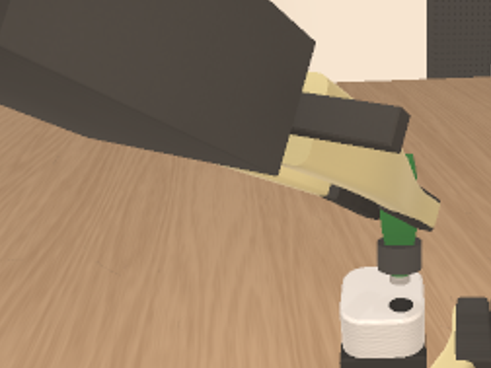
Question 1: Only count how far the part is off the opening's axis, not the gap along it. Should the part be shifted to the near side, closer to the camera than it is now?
Yes

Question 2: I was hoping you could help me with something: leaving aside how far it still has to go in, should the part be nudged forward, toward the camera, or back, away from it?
forward
